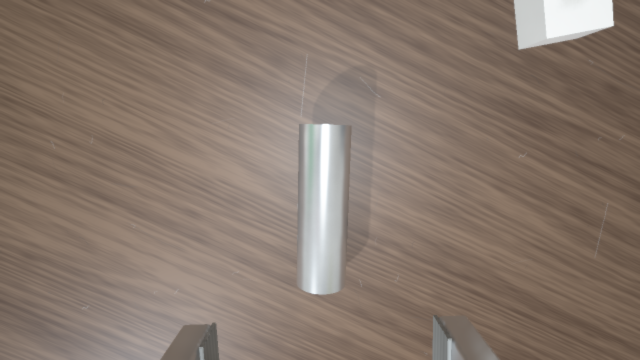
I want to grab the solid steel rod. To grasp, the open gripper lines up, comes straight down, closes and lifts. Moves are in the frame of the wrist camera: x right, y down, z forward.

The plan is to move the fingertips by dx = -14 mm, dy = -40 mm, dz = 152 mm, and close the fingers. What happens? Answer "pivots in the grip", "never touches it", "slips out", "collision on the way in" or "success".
success

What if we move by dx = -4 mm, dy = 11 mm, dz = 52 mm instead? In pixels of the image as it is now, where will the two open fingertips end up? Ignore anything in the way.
(240, 318) and (392, 313)

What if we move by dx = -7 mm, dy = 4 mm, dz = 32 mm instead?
(224, 320) and (395, 314)
